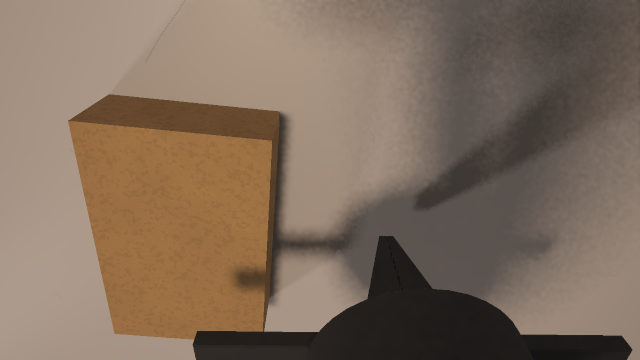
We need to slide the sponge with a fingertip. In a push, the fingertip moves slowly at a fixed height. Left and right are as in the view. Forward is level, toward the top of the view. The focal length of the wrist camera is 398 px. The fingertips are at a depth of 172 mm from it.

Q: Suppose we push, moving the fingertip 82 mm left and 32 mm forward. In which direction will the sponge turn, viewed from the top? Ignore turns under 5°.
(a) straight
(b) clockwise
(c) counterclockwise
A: c

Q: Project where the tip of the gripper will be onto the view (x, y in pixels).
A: (183, 177)
